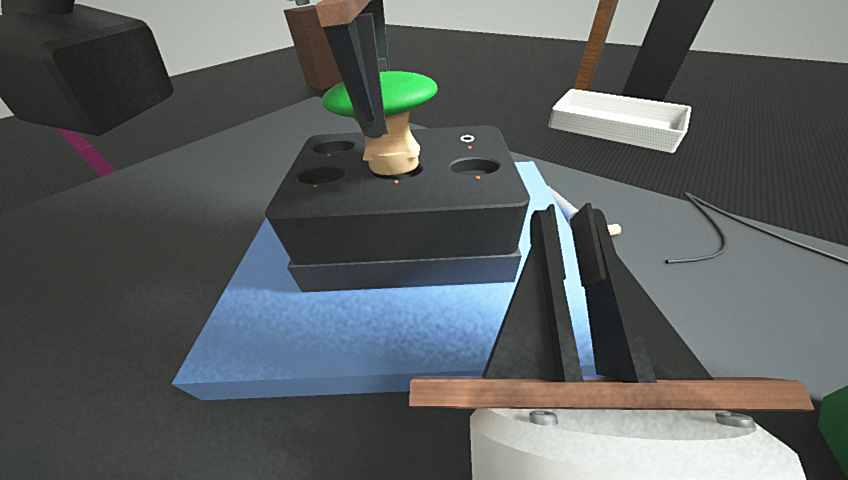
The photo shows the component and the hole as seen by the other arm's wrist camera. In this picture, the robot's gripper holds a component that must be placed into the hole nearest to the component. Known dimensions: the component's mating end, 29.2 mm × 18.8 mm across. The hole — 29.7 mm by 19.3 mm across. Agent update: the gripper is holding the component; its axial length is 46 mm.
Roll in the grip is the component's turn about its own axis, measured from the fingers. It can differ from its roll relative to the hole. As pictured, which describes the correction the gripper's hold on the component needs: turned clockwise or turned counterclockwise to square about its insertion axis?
It needs to be turned counterclockwise.

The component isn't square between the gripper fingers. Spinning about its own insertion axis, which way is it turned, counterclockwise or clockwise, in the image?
clockwise

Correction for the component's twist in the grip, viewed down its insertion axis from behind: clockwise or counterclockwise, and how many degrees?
Counterclockwise 5°

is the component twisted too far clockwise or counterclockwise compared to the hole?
clockwise

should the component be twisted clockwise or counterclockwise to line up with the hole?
counterclockwise

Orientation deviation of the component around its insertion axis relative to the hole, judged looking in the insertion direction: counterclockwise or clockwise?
clockwise

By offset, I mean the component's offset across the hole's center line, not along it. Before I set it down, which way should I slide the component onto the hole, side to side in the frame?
Right

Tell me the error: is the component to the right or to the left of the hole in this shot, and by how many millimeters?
To the left, 1.6 millimeters

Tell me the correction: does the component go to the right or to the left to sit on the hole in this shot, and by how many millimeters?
To the right, 1.6 millimeters

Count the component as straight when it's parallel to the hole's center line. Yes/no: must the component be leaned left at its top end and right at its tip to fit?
no
